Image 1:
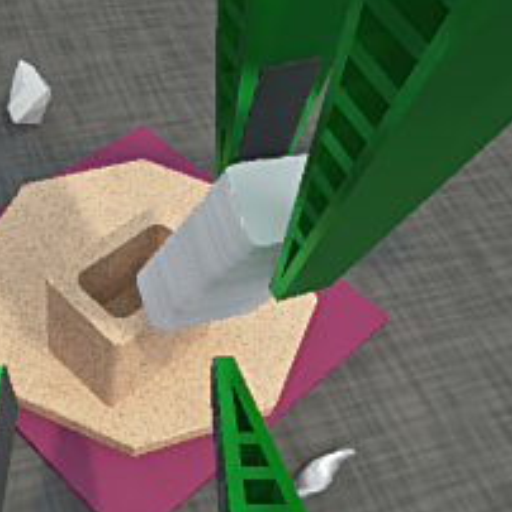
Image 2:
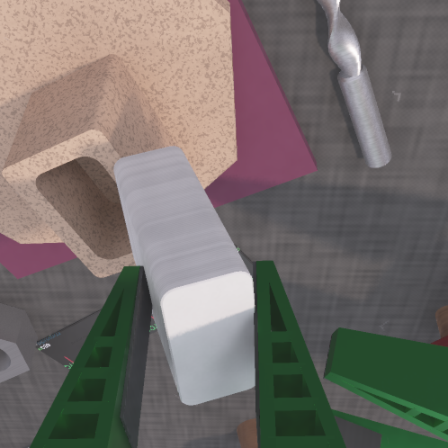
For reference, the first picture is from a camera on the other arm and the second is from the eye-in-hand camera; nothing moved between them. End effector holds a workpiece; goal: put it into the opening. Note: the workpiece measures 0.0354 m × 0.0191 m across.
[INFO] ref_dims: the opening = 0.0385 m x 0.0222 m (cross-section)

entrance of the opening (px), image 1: (140, 269)
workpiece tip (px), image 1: (197, 292)
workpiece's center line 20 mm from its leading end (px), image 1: (228, 264)
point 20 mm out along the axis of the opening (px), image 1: (147, 224)
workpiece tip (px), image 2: (157, 208)
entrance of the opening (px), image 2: (98, 212)
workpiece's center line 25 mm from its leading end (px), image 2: (179, 259)
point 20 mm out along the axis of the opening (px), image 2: (87, 260)
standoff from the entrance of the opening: 9 mm
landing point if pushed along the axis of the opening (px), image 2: (160, 186)
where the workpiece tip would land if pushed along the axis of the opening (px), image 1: (191, 311)
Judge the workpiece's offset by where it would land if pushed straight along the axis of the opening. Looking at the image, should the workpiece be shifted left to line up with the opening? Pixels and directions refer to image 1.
Yes
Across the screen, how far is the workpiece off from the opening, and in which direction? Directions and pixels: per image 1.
18 mm to the right
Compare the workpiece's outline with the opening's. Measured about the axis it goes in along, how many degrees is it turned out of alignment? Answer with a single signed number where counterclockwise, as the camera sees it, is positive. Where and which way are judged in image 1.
-22 degrees
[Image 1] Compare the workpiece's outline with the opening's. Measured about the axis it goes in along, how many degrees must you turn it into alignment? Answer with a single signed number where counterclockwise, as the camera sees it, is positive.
+22 degrees
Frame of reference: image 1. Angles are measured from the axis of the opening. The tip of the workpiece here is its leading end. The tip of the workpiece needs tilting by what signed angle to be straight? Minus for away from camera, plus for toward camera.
+12°
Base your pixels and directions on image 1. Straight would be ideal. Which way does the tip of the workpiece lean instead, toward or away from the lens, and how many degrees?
Away from the lens, 12°
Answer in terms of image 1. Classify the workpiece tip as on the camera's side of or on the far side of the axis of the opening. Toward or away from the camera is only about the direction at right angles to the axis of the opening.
camera's side
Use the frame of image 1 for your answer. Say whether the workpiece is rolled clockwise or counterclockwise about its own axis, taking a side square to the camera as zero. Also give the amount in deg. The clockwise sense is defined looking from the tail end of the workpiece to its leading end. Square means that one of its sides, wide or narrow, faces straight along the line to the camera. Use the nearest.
26° clockwise
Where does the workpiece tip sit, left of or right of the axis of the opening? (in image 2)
right
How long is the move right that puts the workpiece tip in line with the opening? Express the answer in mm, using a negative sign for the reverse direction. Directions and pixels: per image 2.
-17
